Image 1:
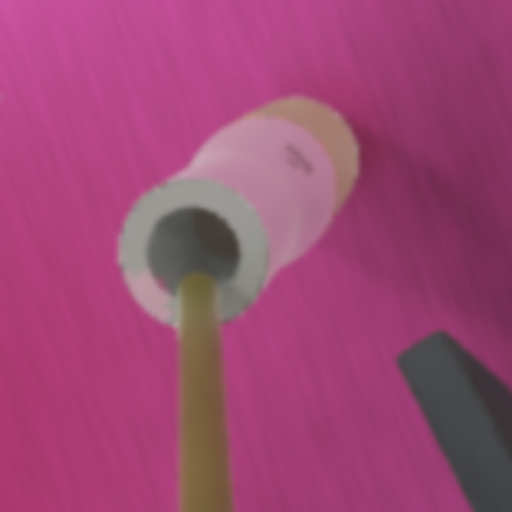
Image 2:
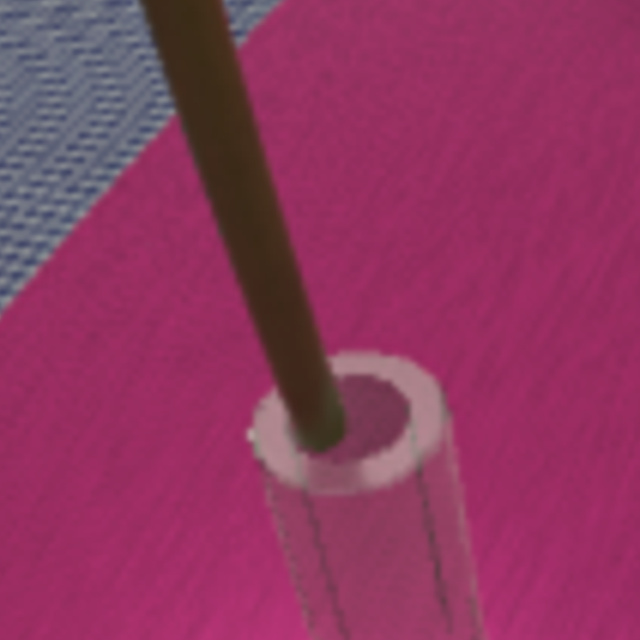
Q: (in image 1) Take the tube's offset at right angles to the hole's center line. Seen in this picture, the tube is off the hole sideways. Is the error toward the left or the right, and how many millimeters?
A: Toward the right, 1.0 mm
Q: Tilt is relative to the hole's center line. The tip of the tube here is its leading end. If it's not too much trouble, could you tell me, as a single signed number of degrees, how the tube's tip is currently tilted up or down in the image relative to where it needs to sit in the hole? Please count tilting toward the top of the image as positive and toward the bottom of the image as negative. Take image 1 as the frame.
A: +11°
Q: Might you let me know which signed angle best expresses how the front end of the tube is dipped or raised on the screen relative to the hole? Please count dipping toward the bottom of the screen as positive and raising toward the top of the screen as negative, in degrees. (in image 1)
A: -11°
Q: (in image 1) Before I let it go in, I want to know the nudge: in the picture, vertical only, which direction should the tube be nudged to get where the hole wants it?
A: Up
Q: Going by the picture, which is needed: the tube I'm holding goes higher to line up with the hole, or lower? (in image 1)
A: higher
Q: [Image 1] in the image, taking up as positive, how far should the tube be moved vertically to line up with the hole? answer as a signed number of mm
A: +3.7 mm
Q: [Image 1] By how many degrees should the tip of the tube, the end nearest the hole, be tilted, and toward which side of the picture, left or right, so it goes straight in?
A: 10° to the right
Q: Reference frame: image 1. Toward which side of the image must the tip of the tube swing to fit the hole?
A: Right
